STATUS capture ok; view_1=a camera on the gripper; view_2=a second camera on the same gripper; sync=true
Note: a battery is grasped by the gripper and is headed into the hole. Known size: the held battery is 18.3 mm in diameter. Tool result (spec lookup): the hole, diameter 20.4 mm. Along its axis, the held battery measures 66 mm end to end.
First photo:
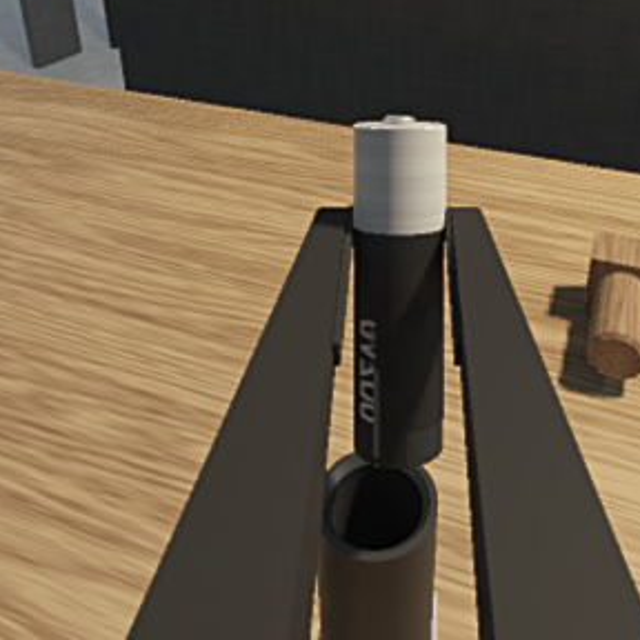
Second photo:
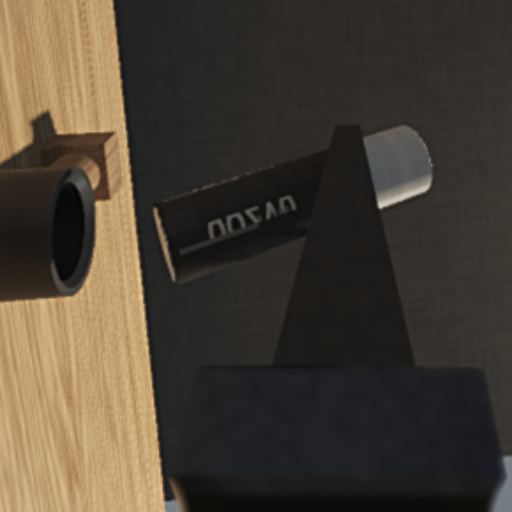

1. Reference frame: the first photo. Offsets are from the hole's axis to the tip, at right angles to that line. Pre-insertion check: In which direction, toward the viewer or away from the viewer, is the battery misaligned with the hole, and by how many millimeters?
Toward the viewer, 2 mm

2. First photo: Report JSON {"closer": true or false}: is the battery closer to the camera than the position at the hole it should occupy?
{"closer": true}

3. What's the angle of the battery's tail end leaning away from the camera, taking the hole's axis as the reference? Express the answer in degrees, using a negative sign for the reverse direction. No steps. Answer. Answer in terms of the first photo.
21

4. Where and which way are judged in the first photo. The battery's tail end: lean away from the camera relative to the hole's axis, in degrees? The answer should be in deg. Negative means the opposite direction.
21
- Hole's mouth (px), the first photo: [376, 499]
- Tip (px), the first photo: [398, 445]
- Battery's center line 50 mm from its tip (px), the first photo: [399, 199]
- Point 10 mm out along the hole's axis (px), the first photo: [376, 466]
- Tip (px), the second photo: [163, 244]
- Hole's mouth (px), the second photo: [75, 229]
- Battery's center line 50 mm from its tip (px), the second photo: [363, 175]
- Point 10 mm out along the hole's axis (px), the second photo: [124, 226]
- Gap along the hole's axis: 18 mm
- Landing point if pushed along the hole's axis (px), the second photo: [77, 250]
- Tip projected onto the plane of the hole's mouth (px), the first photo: [397, 506]
